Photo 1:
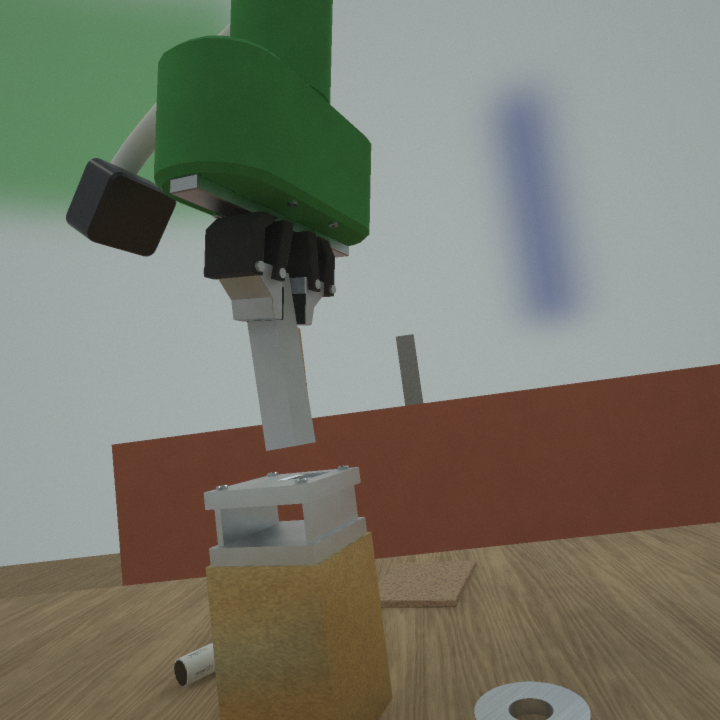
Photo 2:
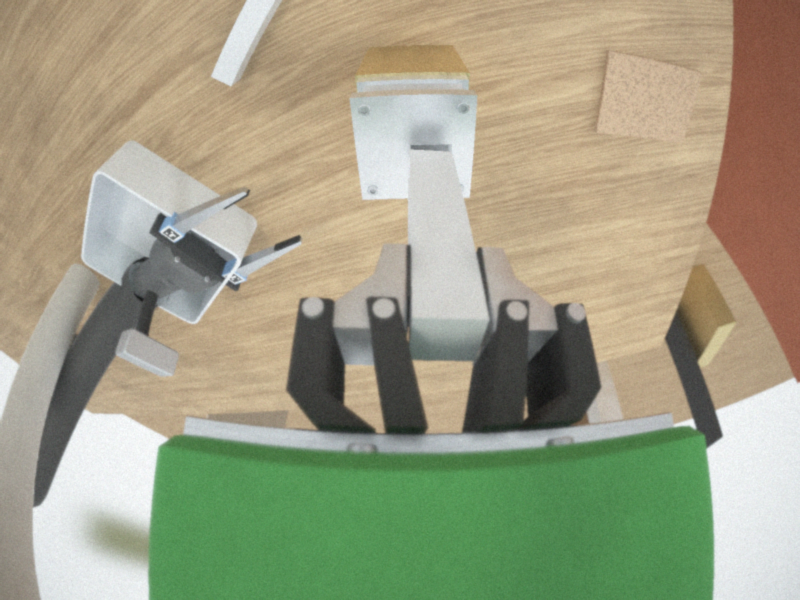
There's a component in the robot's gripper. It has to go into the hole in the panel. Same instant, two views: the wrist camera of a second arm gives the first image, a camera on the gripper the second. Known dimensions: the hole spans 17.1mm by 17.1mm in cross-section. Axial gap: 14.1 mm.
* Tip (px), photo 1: [291, 446]
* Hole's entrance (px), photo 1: [304, 475]
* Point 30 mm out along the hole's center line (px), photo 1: [297, 410]
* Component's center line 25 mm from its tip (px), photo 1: [283, 393]
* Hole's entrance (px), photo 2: [430, 162]
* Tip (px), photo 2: [429, 169]
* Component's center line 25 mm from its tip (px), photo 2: [433, 201]
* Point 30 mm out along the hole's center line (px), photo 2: [434, 201]
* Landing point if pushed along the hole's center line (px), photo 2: [427, 153]
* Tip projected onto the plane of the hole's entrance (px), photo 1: [294, 476]

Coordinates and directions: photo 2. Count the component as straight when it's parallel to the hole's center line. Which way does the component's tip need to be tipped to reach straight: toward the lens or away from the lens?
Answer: Toward the lens, by 2.8°.

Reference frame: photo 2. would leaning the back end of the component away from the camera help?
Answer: yes

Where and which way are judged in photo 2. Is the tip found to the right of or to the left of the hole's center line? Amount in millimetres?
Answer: 0.6 mm left

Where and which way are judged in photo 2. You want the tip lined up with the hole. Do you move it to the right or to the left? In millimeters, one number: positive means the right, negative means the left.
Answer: 0.6

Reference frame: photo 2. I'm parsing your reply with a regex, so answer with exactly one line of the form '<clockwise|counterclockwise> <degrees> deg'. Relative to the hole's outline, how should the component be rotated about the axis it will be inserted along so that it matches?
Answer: counterclockwise 4.2 deg

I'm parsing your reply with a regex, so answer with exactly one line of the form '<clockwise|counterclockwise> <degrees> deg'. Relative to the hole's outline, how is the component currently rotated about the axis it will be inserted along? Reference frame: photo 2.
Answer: clockwise 4.2 deg

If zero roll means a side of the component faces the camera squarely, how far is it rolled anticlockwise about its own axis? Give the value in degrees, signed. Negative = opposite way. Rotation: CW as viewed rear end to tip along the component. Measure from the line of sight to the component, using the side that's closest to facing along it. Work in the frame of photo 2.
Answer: -10.1

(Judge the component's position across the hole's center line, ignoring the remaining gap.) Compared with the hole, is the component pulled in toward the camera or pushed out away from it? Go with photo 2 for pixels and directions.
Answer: Pulled in

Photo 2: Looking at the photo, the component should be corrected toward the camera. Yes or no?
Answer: No

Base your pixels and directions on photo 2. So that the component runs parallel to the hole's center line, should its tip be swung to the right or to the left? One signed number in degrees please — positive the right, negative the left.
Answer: 0.5

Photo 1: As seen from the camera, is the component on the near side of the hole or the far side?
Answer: far

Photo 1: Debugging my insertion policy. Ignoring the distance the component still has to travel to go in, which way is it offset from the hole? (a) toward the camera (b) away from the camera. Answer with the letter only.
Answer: b
